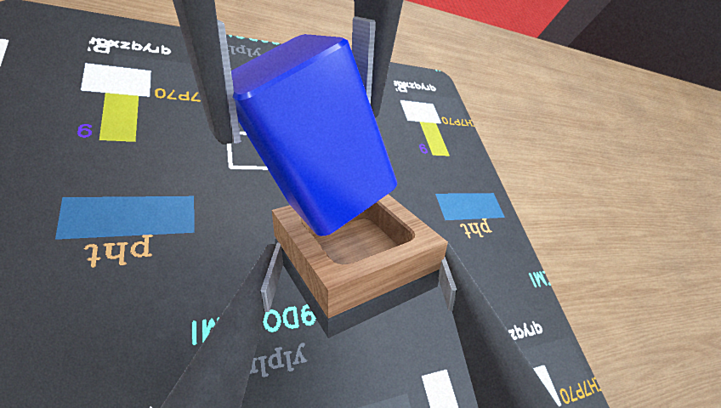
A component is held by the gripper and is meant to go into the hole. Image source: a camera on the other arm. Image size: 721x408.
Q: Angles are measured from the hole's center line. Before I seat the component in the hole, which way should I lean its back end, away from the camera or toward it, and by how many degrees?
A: Away from the camera, by 7 degrees.

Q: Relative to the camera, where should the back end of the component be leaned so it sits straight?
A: Away from the camera

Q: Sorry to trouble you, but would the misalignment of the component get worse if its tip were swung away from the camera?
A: Yes

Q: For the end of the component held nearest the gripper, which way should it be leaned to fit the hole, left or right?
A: right

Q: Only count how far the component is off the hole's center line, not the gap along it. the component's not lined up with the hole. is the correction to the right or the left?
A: to the right

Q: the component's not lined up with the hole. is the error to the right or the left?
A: to the left
